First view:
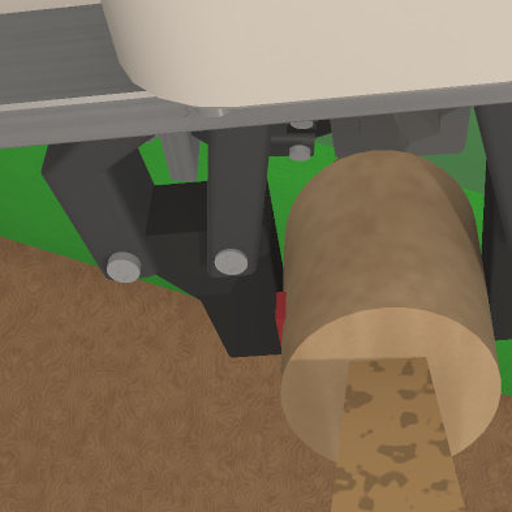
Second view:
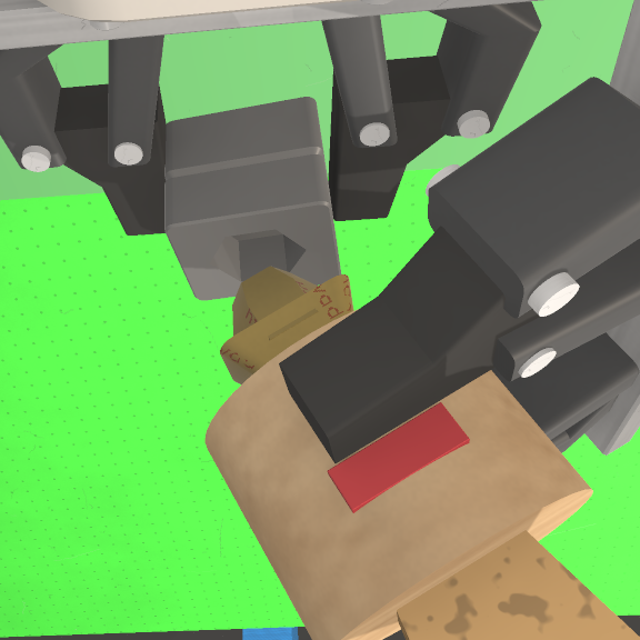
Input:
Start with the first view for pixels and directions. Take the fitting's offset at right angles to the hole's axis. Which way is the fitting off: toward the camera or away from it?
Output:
Toward the camera, 1 mm.

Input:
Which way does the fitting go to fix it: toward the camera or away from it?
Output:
Away from the camera, 1 mm.

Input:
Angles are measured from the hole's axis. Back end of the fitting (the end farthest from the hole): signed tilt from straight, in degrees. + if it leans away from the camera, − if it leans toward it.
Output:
-25.9°

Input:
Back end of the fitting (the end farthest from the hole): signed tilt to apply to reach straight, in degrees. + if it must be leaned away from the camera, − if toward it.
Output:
25.9°

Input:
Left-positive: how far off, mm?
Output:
4 mm
